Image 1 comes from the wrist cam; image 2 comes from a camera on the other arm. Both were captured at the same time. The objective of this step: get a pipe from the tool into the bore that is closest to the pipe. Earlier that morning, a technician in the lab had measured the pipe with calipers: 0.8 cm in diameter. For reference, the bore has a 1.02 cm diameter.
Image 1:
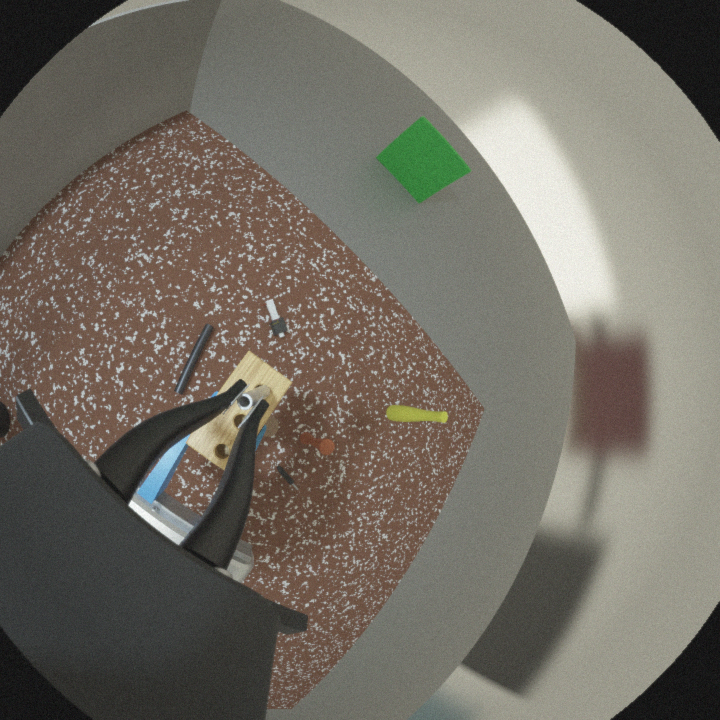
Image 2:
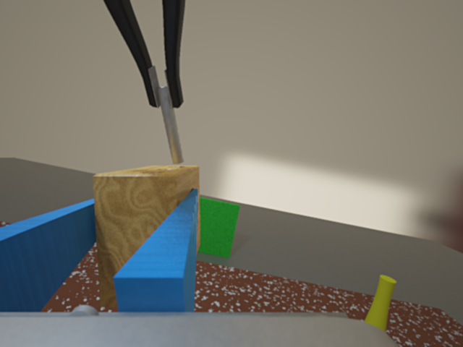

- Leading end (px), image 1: (264, 391)
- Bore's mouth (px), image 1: (261, 391)
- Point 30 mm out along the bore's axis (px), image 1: (264, 385)
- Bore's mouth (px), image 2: (176, 166)
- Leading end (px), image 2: (178, 161)
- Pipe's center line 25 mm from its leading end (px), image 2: (171, 127)
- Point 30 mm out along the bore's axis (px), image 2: (175, 123)
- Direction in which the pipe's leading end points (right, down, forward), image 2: [0.09, 0.91, 0.41]
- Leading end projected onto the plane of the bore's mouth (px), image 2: (178, 166)
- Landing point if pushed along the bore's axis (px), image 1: (263, 391)
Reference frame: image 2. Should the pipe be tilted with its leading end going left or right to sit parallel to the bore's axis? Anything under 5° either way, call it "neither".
Left
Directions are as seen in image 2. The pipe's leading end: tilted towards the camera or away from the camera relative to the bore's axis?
Away
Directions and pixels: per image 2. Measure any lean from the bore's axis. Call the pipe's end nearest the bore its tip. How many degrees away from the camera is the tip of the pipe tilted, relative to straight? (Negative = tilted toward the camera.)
17°
